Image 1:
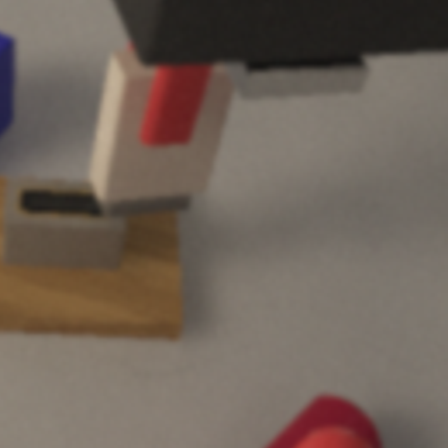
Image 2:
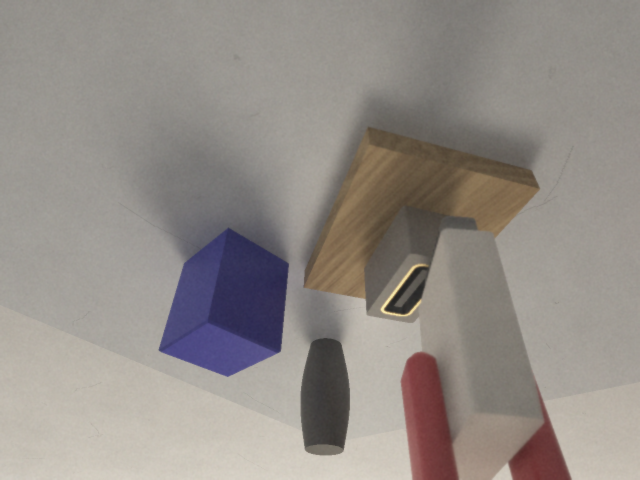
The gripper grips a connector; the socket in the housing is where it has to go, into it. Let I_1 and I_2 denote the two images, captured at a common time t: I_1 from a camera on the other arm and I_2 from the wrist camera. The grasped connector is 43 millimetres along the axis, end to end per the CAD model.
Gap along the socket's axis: 1 mm
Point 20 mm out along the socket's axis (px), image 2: [421, 364]
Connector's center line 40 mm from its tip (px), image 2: [478, 431]
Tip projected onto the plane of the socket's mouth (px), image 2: [447, 248]
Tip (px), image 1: [143, 204]
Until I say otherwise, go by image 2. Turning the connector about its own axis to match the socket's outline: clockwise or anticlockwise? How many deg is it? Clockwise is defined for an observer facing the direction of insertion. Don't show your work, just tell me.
Clockwise, 16 degrees
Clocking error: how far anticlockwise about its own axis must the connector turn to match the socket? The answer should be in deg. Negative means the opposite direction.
-16
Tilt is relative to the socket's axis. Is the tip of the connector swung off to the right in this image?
Yes.
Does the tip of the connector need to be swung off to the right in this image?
No.
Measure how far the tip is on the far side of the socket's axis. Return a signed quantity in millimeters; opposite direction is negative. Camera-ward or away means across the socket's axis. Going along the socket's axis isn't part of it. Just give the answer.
-16
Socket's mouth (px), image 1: [65, 203]
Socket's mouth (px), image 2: [411, 292]
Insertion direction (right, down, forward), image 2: [0.03, -0.76, 0.65]
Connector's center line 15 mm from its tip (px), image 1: [154, 157]
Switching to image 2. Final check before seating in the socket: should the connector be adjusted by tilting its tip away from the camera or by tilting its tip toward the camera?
It should be adjusted by tilting its tip 6° toward the camera.
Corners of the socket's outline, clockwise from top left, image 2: [417, 264], [445, 270], [406, 315], [381, 311]
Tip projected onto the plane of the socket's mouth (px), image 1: [143, 207]
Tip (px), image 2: [448, 252]
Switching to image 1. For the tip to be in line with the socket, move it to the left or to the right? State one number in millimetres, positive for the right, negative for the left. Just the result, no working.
-19
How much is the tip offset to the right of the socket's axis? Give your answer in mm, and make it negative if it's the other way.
19
